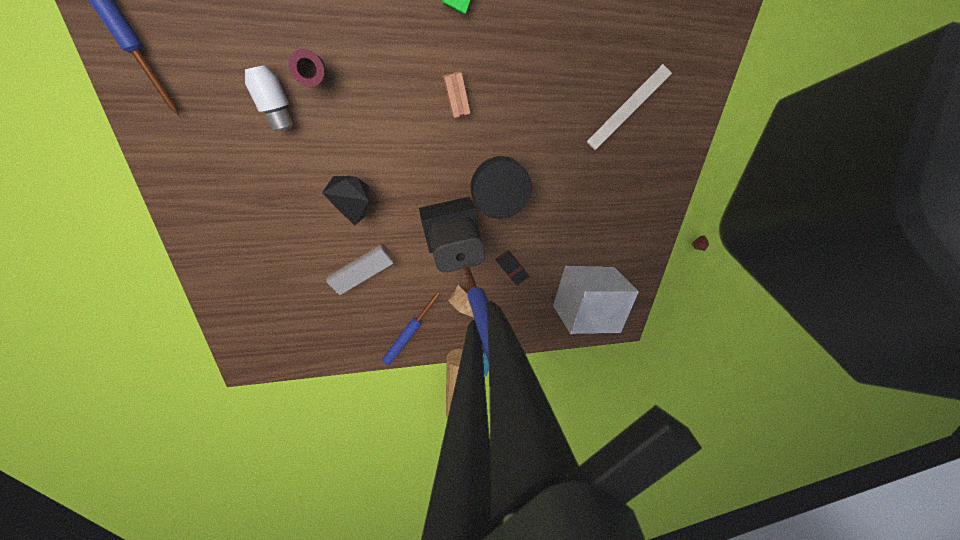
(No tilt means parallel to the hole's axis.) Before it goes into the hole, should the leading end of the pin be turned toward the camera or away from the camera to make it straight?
toward

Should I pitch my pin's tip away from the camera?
No.

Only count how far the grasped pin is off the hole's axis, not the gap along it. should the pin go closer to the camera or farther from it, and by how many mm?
closer to the camera, 2.1 mm

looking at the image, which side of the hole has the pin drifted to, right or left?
right

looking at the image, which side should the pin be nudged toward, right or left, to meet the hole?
left

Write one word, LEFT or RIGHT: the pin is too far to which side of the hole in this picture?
RIGHT
